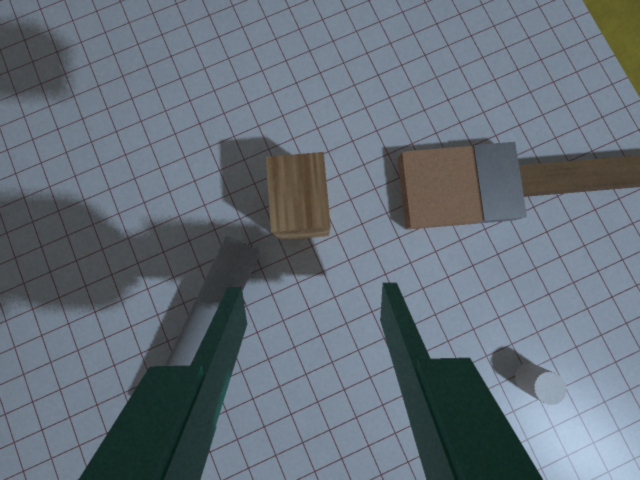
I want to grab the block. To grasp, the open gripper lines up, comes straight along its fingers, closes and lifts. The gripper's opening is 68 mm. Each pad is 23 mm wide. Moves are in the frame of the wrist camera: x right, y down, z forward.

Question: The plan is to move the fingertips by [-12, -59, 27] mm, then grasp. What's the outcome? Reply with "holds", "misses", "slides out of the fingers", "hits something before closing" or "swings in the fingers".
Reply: holds

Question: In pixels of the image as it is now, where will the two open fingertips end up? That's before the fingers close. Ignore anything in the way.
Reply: [236, 195] and [352, 192]

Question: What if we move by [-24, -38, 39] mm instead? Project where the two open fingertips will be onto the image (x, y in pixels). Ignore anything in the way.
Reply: [221, 231] and [329, 228]

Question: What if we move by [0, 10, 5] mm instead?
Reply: [247, 322] and [379, 318]

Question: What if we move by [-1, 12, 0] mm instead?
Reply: [243, 329] and [379, 326]

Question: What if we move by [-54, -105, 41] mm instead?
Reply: [174, 124] and [281, 121]

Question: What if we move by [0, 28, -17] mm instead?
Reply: [235, 377] and [388, 372]

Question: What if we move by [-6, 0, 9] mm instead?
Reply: [237, 301] and [365, 297]

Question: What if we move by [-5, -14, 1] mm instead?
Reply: [235, 276] and [370, 272]

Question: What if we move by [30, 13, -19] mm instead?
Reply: [303, 344] and [458, 340]
